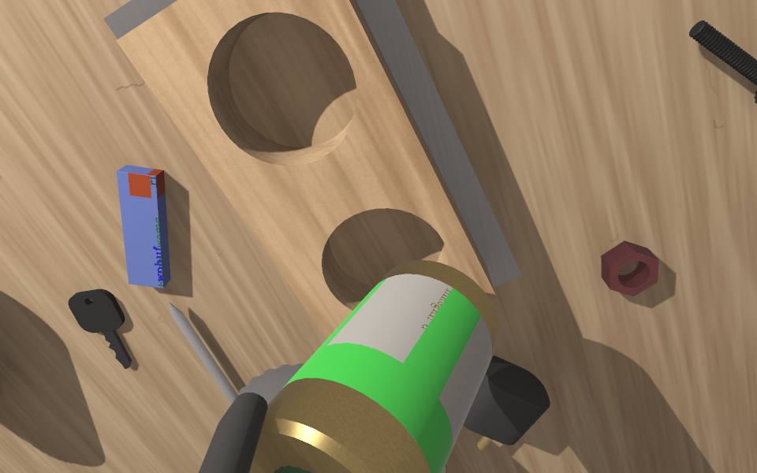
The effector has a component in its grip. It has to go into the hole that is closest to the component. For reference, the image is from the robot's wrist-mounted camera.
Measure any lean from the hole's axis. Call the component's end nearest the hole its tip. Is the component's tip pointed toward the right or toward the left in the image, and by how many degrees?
Toward the right, 25°

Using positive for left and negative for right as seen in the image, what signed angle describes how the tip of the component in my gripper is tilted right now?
-25°

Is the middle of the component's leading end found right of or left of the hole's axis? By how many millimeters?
17.0 mm right

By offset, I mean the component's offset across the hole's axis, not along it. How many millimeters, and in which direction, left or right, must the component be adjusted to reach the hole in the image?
17.0 mm, left

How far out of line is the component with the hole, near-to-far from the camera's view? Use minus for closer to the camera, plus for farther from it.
+8.8 mm

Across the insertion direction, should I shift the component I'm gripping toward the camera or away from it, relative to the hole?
I should shift it toward the camera.
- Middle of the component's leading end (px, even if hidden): (436, 314)
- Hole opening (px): (385, 266)
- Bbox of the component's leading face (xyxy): [384, 263, 495, 362]
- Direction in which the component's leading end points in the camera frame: [0.45, -0.43, 0.78]
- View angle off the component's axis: 41°
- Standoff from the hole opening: 17.9 mm
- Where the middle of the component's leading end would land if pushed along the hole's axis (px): (433, 285)
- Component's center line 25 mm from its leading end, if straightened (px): (443, 366)
